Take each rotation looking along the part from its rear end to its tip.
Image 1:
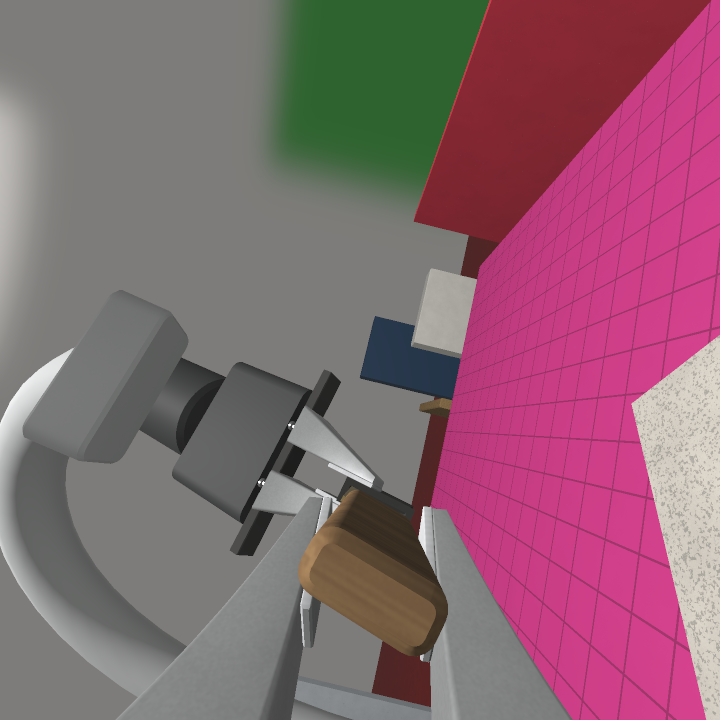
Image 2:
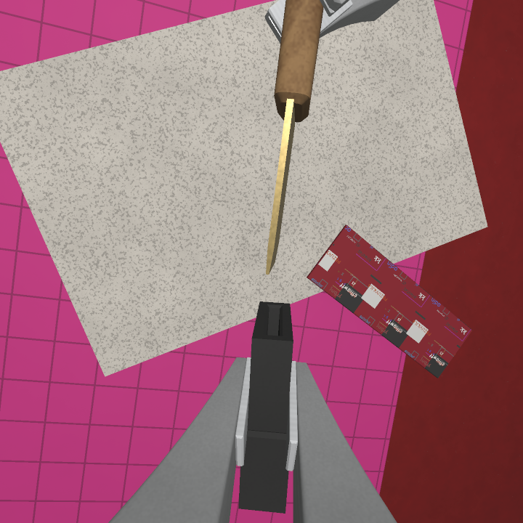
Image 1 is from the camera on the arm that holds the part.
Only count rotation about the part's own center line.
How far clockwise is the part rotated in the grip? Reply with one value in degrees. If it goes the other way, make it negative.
+24
